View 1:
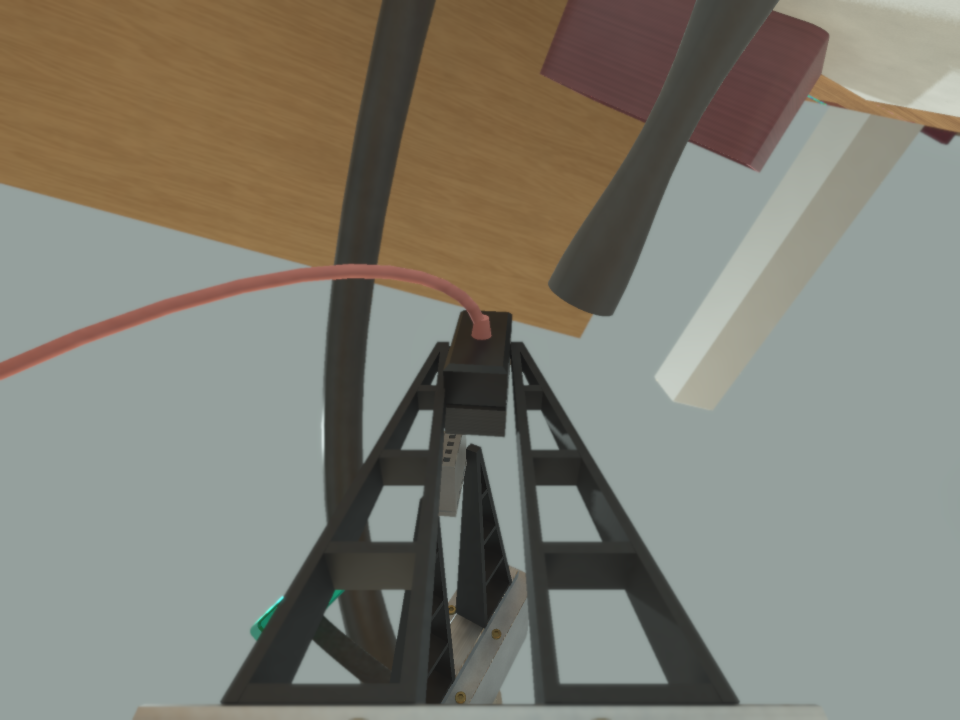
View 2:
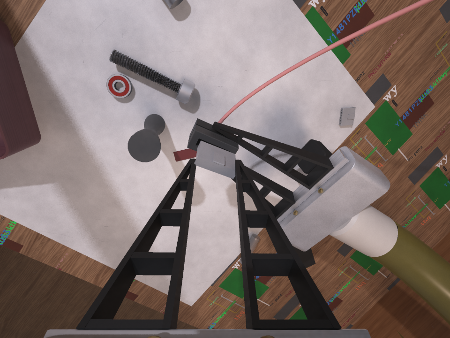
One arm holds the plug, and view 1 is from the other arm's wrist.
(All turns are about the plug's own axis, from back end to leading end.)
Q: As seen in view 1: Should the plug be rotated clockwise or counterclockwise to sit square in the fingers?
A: clockwise

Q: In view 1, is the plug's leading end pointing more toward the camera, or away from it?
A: toward

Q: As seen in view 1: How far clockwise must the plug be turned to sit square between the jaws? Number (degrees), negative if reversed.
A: 23

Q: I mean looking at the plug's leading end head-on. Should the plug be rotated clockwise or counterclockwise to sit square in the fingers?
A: clockwise

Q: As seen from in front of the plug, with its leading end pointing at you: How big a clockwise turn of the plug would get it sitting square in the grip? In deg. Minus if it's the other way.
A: 23
